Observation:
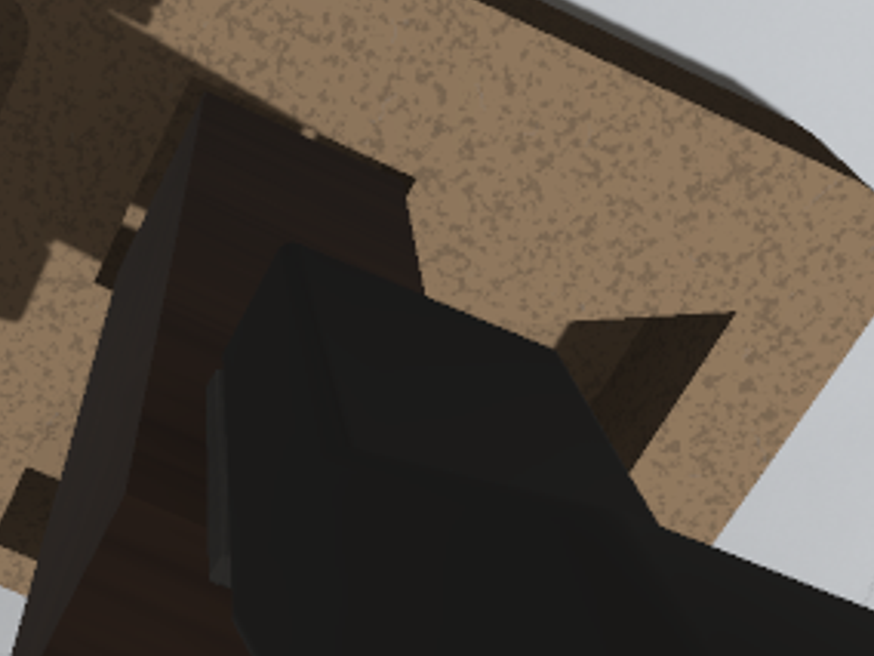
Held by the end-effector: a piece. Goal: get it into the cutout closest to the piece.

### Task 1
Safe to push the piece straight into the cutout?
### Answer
Yes. It's lined up and straight, so slide it straight in.
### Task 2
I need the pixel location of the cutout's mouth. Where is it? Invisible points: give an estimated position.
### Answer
(251,231)
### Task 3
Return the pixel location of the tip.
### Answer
(257,227)
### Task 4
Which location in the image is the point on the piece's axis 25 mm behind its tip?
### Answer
(251,330)
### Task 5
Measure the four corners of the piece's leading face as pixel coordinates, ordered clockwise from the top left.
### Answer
(205,89), (403,180), (306,355), (117,272)
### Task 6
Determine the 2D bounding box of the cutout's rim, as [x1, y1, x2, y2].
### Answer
[93, 75, 416, 377]
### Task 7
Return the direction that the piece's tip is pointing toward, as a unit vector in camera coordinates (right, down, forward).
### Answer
[0.06, -0.37, 0.93]
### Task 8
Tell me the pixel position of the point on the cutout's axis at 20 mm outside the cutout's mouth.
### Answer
(246,310)
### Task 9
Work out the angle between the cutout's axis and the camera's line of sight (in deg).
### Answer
22
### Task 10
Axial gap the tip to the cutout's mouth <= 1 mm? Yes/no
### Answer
Yes
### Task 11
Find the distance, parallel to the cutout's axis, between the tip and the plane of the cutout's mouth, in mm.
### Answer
0.3 mm
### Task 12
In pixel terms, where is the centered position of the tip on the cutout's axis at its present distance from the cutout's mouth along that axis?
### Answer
(251,232)
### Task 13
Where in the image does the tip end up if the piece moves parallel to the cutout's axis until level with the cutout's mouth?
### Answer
(257,226)
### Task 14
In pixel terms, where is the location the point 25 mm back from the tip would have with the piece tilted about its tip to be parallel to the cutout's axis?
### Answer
(252,329)
